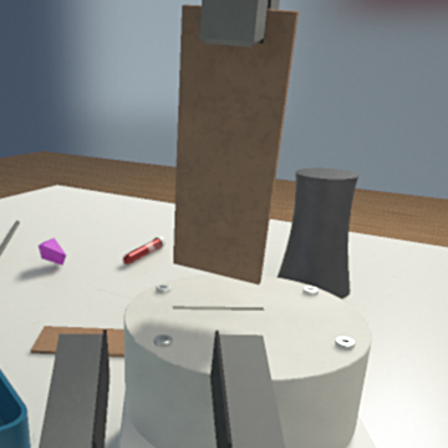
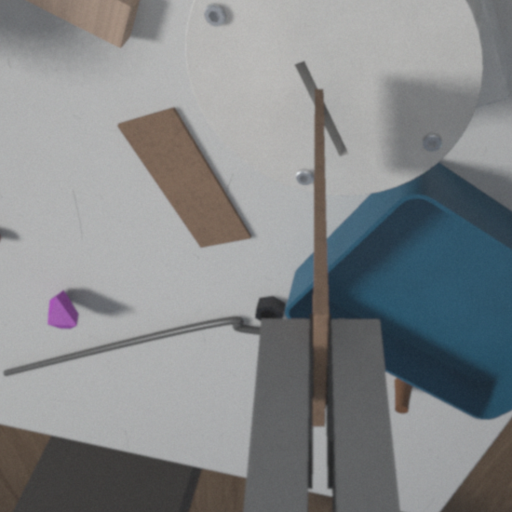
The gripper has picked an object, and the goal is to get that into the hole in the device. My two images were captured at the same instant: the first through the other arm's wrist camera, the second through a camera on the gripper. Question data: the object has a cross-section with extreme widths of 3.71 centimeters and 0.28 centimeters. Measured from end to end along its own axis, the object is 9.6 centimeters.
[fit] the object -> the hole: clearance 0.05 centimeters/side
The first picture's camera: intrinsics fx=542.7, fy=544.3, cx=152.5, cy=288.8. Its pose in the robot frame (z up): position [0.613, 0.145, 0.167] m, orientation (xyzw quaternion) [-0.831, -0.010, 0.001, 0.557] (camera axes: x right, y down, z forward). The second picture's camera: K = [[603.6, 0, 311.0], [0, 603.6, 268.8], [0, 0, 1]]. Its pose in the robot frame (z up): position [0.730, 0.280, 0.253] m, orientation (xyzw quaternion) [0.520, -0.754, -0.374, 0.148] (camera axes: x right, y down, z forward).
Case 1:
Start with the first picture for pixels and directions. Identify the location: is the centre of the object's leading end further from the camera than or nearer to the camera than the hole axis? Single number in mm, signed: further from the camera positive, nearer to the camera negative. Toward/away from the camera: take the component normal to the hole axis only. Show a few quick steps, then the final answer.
The first picture: tip at [215, 272], hole at [218, 308]
The second picture: tip at [318, 142], hole at [323, 111]
Let g be the gap along the axis, d the offset away from the first picture's camera, and s the offset to the right in the first picture
s ≈ -1.8 mm
In the first picture it looks 14.2 mm out along the axis: 0.91 g + 0.41 d = 14.2
In the second picture it looks 1.2 mm across the axis (right is positive): -0.85 d - 0.52 s = 1.2
Solving: g = 15.7 mm, d = -0.3 mm
Final answer: -0.3

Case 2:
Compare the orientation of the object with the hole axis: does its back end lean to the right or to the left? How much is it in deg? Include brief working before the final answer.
Tip at [215, 272]
50 mm back along its center line: [226, 151]
If it were straight, that would be at [222, 146]
The difference has a component of 3.5 px to the right
At about 2.78 px/mm, that's 3.5 / 2.78 = 1.3 mm
Its back end leans asin(1.3 / 50) = 1° that way, so its tip points to the left
Final answer: Right, 1 deg

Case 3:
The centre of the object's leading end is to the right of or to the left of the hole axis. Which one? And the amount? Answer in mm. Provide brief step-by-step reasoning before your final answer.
Tip at [215, 272], hole at [218, 308]
Gap along the axis ≈ 15.7 mm
Pushed straight in, it lands at [213, 308]
Its miss has a component of 4.5 px to the left
Scale that way ≈ 2.42 px/mm
Offset = 4.5 / 2.42 = 1.9 mm
Final answer: Left, 1.9 mm

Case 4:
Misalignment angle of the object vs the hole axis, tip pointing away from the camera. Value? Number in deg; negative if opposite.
10

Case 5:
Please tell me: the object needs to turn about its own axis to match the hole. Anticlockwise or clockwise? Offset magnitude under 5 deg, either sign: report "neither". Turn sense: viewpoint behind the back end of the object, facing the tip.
Anticlockwise

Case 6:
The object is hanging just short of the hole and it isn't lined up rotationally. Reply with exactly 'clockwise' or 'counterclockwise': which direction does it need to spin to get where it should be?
counterclockwise
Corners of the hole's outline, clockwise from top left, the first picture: [172, 305], [263, 307], [264, 310], [172, 309]
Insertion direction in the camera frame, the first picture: [-0.01, 0.92, 0.38]
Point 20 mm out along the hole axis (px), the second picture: [313, 145]
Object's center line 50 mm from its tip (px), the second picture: [319, 239]
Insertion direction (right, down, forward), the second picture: [0.17, -0.72, 0.68]
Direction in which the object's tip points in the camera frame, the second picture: [0.01, -0.67, 0.74]
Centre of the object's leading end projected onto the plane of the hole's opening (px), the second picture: [325, 115]
